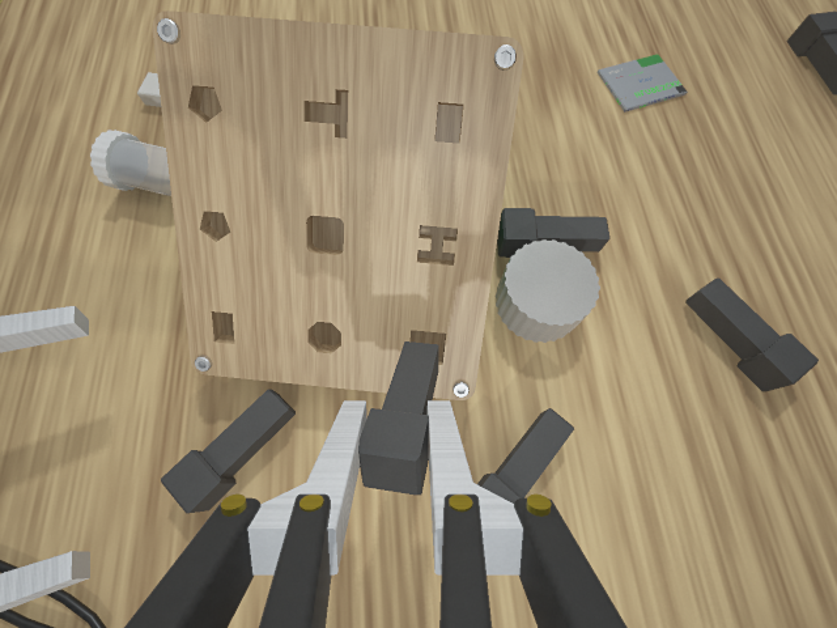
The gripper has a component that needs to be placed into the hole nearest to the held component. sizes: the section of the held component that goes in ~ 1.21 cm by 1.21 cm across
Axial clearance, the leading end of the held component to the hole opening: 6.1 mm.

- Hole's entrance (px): (427, 347)
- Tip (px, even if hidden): (422, 354)
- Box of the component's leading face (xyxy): [407, 341, 436, 367]
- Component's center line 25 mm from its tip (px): (408, 405)
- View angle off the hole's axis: 25°
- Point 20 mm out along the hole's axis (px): (425, 373)
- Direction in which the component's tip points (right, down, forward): [0.19, -0.56, 0.80]
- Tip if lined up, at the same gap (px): (426, 355)
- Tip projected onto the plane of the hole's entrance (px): (423, 347)
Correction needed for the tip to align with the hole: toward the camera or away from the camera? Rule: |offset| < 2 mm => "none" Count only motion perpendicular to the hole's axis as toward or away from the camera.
none
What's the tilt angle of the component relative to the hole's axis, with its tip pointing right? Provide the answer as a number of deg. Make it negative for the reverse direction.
+7
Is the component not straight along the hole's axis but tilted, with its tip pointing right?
Yes
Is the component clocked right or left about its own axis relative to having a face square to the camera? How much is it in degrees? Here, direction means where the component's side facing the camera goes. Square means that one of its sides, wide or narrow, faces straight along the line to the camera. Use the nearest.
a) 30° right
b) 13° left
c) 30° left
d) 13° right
b
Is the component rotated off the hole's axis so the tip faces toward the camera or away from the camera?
Toward
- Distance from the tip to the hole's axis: 1.4 mm
